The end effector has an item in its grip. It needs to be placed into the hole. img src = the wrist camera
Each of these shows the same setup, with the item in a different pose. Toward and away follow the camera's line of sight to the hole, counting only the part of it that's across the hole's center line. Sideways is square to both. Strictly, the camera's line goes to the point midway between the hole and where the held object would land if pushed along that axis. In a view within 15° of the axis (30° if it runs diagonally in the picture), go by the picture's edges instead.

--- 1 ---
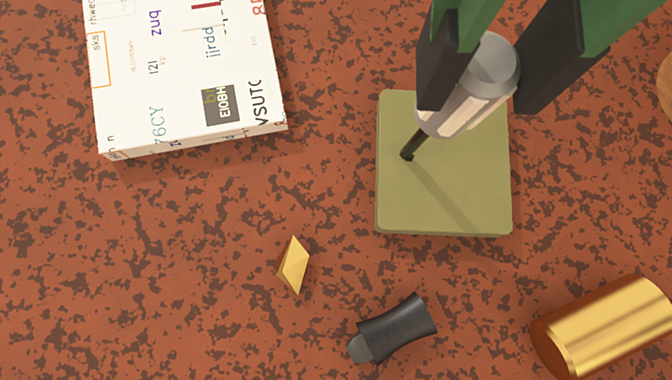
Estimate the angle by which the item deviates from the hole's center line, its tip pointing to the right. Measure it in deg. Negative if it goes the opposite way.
-4
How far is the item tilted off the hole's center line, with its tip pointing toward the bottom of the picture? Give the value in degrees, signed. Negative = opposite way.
-1
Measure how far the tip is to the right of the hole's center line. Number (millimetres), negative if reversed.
-2.3
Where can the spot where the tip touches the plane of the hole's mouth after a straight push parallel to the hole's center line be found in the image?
(404, 154)
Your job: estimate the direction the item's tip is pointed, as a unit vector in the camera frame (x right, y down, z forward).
[-0.12, 0.20, 0.97]

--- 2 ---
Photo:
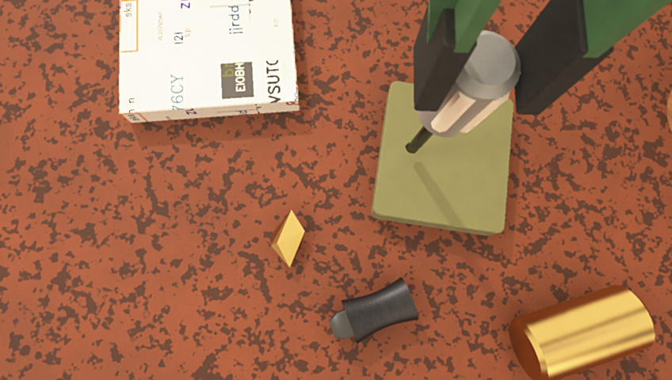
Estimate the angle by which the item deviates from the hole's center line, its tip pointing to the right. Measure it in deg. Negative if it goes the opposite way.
-3
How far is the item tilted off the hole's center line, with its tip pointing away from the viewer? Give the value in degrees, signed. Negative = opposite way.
1
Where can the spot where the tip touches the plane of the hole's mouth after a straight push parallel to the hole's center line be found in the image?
(409, 152)
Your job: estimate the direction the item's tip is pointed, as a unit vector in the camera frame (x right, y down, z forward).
[-0.08, 0.17, 0.98]

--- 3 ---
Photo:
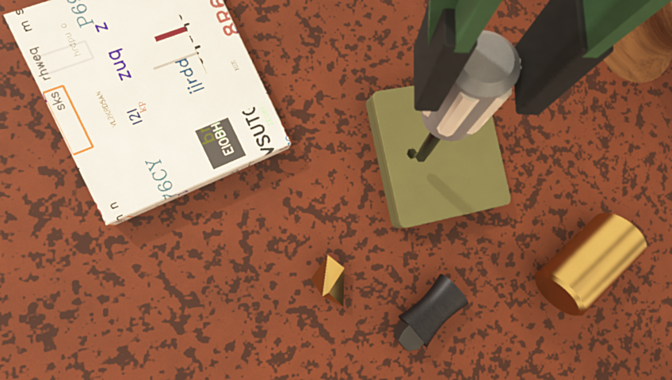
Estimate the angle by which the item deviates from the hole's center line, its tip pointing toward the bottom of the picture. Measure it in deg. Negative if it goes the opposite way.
12
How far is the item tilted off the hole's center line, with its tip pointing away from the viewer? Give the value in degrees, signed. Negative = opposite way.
8
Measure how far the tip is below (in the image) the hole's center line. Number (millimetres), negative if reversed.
3.5
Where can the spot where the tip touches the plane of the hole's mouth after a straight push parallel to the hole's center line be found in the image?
(411, 160)
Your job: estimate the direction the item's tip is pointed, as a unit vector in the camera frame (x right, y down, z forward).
[-0.03, 0.22, 0.97]

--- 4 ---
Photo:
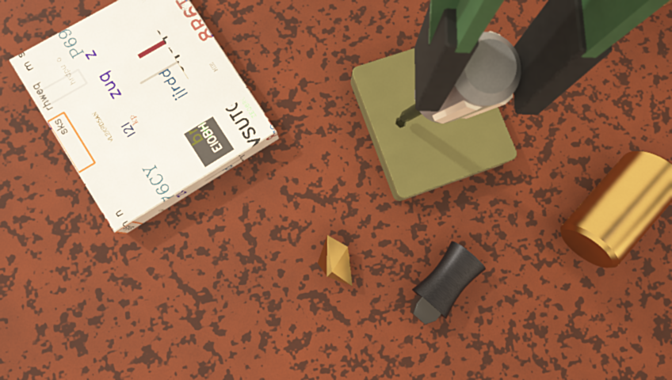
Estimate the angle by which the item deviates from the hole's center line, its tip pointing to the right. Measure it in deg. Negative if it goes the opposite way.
-3
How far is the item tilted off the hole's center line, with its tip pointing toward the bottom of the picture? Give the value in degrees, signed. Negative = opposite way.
-9
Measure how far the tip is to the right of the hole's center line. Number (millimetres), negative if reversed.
0.8
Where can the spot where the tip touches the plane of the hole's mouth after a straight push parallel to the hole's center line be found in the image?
(402, 120)
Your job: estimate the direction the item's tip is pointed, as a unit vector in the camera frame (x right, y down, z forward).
[-0.12, -0.01, 0.99]

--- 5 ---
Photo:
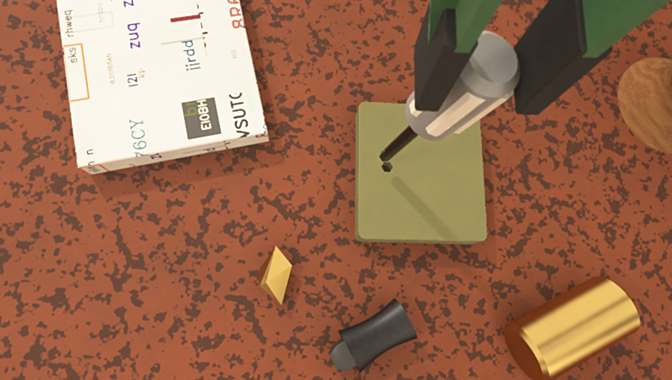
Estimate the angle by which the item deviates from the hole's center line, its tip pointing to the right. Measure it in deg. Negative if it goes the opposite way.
-7
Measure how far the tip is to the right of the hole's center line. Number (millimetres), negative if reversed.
-3.7
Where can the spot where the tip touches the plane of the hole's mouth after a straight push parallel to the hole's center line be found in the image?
(380, 162)
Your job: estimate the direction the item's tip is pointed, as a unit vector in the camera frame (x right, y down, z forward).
[-0.24, 0.22, 0.95]

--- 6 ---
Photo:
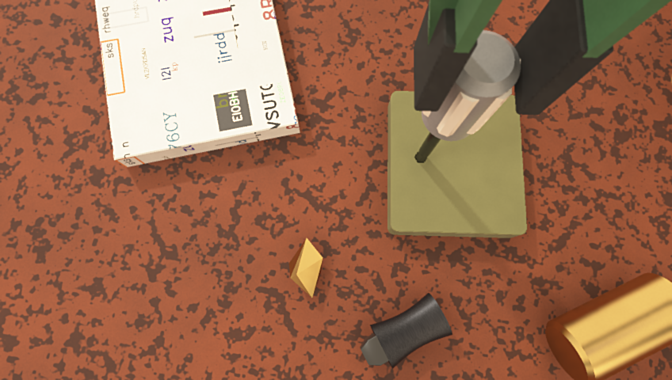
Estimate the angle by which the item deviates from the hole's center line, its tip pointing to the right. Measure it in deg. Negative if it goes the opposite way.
0
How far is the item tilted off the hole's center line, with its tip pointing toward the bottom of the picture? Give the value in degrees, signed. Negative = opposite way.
0
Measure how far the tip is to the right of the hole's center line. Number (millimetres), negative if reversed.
0.0
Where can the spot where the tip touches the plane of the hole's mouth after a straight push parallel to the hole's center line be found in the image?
(420, 157)
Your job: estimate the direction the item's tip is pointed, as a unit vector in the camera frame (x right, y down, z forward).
[-0.03, 0.22, 0.97]

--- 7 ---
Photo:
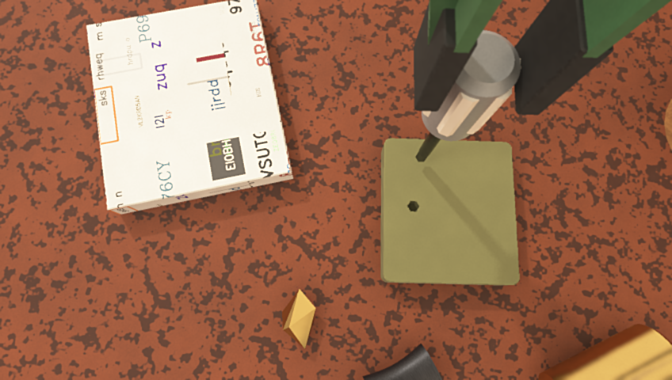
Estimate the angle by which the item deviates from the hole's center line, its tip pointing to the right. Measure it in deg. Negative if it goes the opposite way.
0
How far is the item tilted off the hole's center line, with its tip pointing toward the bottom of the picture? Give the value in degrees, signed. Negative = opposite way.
0
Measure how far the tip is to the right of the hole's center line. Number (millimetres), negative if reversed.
3.4
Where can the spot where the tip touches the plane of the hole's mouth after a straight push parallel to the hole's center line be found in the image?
(418, 160)
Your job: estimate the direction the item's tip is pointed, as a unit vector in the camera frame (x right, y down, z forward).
[-0.03, 0.22, 0.97]

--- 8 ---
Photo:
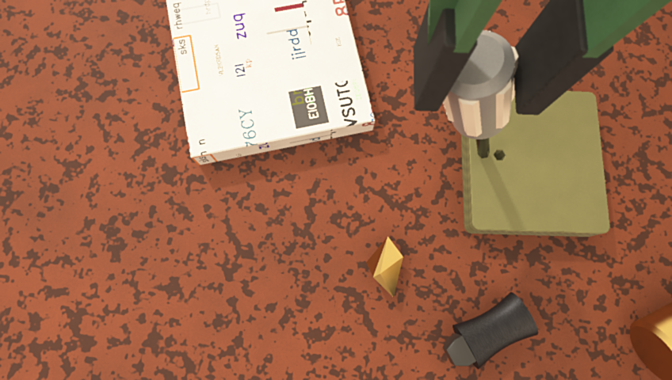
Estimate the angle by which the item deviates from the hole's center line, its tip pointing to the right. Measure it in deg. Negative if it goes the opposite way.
20
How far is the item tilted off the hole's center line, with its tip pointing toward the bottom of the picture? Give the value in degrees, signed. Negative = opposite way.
-1
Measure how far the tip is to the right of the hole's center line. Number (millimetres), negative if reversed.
-8.4
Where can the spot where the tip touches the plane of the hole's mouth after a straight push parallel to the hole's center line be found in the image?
(483, 154)
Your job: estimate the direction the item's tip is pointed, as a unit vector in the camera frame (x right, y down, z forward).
[0.31, 0.20, 0.93]
